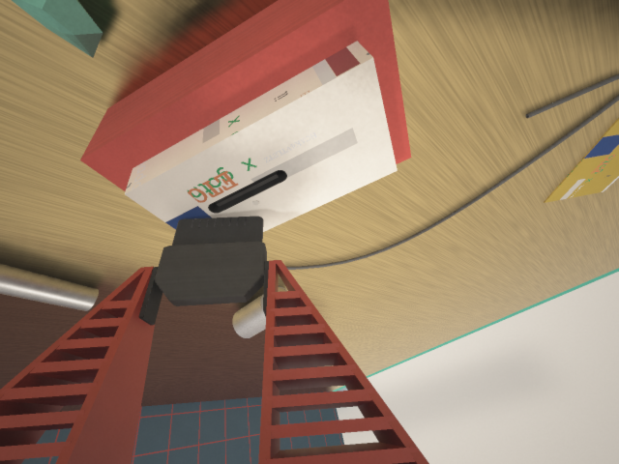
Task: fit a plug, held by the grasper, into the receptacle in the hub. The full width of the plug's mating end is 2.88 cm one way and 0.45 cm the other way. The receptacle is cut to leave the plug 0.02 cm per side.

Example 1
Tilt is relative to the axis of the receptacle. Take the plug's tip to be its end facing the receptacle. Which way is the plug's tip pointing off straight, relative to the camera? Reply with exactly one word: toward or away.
toward
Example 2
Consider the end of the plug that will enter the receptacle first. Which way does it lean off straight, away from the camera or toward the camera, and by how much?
Toward the camera, 5°
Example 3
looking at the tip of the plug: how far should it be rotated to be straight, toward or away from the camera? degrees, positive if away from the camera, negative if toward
+5°
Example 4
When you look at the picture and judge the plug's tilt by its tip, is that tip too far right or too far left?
The tip is too far right.
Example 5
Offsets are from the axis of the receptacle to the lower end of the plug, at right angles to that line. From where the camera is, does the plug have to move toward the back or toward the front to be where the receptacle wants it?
front
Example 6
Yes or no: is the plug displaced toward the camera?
No
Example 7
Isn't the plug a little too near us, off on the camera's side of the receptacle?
No
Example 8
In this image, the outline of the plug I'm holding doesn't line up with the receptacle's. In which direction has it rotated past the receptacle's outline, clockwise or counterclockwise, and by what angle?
Clockwise, 24°.
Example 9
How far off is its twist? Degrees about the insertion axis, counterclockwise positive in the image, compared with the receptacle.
-24
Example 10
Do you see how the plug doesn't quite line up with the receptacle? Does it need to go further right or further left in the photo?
It needs to go further right.
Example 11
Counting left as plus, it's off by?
8.7 mm
